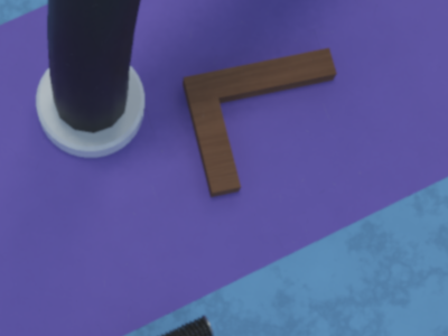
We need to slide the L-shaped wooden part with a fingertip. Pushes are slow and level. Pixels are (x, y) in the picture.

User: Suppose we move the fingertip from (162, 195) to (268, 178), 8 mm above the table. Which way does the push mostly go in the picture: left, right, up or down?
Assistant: right

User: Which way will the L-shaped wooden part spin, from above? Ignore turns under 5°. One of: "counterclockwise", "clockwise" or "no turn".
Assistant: counterclockwise
